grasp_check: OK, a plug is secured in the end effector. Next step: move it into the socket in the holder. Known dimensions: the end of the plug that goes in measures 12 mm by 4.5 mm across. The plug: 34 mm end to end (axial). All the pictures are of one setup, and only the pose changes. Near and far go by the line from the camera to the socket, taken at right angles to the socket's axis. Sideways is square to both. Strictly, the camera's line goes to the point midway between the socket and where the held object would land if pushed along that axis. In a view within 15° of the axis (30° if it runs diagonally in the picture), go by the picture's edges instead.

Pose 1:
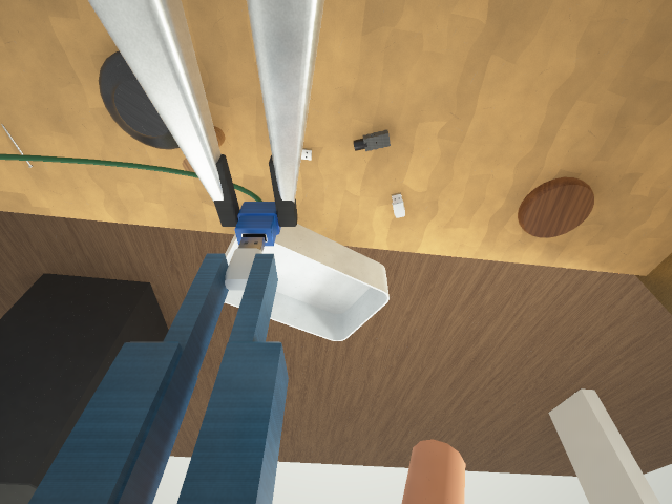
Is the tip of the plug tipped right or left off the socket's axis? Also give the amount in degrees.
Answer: 0 degrees

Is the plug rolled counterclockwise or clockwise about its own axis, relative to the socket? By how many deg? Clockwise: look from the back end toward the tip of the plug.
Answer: 0 degrees

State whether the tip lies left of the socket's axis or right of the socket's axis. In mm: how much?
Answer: 0 mm

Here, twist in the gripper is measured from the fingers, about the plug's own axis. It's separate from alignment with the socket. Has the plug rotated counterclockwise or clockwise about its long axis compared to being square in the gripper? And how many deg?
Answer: 0 degrees

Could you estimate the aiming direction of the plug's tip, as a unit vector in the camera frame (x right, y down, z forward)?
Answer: [0.00, -0.64, 0.77]

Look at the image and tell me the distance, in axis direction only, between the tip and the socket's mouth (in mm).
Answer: 2 mm

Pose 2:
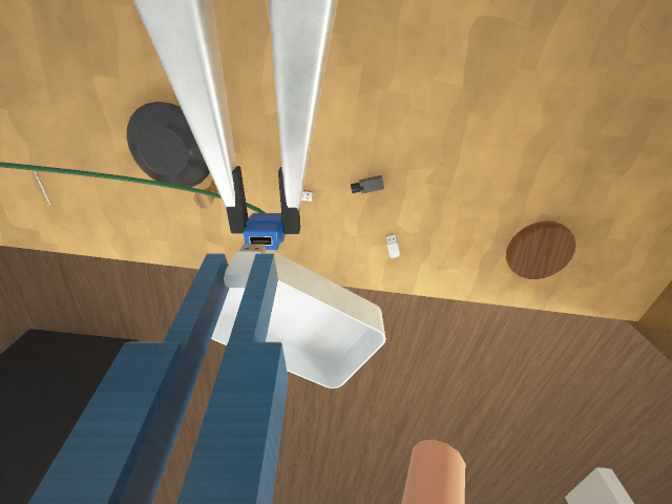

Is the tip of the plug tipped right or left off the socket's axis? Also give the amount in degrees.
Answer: 0 degrees

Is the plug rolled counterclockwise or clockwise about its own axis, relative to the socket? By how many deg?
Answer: Counterclockwise, 1 degree

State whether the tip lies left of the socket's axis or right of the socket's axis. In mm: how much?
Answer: Left, 1 mm

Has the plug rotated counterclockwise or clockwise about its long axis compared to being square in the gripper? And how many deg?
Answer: 0 degrees

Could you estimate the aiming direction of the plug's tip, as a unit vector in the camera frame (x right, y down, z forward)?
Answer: [0.00, -0.47, 0.88]

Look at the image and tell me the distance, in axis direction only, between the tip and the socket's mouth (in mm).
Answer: 16 mm

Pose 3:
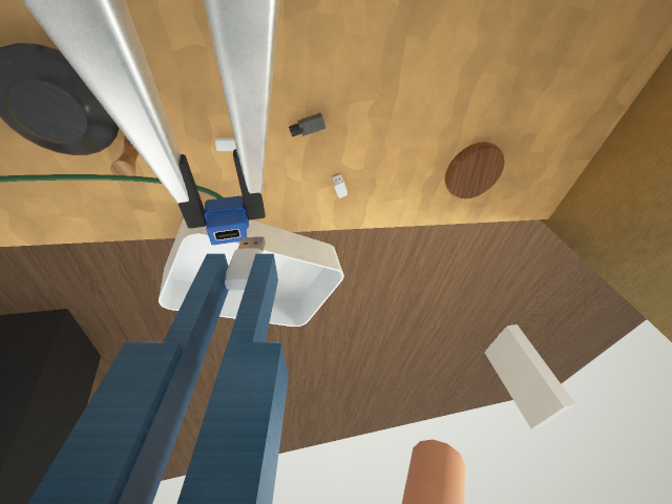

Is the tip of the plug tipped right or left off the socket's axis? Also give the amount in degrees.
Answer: Right, 15 degrees

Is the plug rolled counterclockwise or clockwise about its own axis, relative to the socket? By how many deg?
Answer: Counterclockwise, 2 degrees

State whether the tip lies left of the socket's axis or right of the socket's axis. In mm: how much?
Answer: Right, 14 mm

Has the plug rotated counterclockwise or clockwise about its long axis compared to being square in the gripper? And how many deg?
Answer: Counterclockwise, 2 degrees

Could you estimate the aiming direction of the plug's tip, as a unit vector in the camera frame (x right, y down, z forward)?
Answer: [0.00, -0.64, 0.77]

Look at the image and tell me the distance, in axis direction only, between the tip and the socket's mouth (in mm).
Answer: 8 mm

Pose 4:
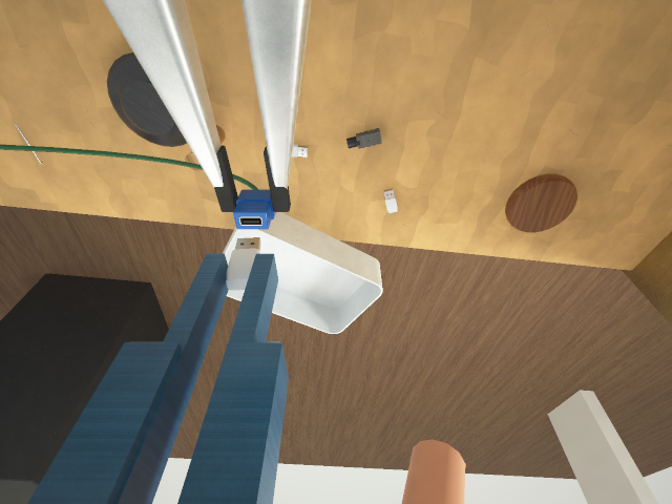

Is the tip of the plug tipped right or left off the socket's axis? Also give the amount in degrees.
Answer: Left, 5 degrees

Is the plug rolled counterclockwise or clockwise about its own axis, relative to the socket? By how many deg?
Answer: 0 degrees

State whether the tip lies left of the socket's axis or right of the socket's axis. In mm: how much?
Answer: Right, 3 mm

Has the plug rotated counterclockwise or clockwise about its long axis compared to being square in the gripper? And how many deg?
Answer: 0 degrees

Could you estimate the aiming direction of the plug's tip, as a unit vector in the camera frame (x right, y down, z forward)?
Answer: [-0.09, -0.62, 0.78]

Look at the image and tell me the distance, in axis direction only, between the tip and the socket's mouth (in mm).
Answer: 24 mm

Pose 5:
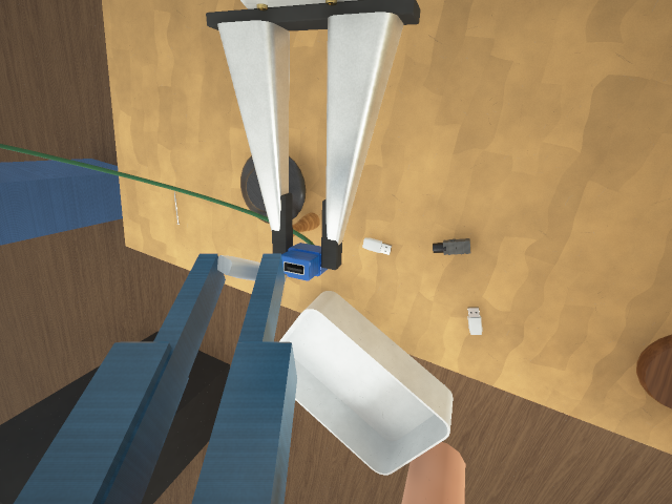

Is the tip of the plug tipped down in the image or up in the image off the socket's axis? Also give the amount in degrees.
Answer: Down, 31 degrees

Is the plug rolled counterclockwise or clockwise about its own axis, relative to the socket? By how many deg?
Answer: Clockwise, 5 degrees

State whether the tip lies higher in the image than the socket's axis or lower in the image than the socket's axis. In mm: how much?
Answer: Higher, 1 mm

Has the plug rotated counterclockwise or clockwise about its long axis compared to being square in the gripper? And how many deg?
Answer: Clockwise, 24 degrees

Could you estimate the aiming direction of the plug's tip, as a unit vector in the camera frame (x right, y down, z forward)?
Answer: [0.61, 0.18, 0.77]

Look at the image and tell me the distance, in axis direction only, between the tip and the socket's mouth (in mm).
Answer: 13 mm

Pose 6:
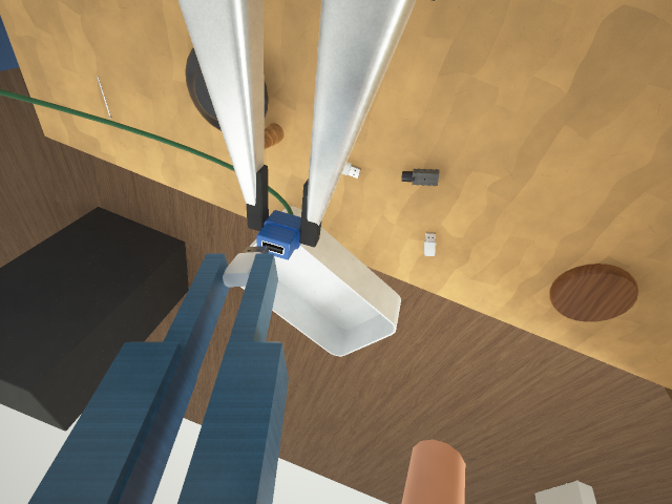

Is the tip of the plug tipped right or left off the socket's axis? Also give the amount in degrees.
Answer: Left, 1 degree

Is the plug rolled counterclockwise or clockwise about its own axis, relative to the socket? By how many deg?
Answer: Counterclockwise, 17 degrees

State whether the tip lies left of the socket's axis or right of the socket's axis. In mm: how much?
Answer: Left, 6 mm

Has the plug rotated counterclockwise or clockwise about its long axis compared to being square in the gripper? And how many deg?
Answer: Counterclockwise, 5 degrees

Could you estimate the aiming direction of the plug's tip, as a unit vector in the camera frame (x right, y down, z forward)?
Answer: [0.06, -0.42, 0.91]

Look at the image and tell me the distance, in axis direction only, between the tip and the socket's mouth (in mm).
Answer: 7 mm

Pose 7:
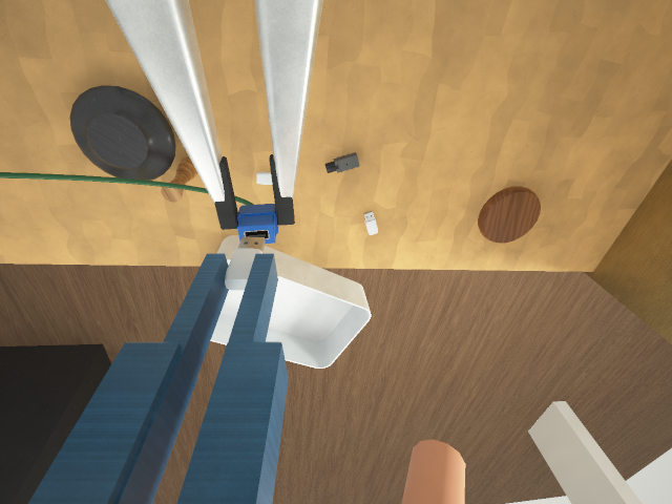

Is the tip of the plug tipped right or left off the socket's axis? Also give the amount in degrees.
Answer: Right, 6 degrees

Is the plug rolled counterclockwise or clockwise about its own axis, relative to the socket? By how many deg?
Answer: Clockwise, 1 degree

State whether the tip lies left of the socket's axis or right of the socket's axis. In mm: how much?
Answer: Left, 1 mm

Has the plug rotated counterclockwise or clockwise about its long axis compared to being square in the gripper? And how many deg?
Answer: Clockwise, 1 degree

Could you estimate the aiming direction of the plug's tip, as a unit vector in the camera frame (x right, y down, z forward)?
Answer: [0.00, -0.64, 0.77]

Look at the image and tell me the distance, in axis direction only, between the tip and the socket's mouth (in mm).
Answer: 8 mm
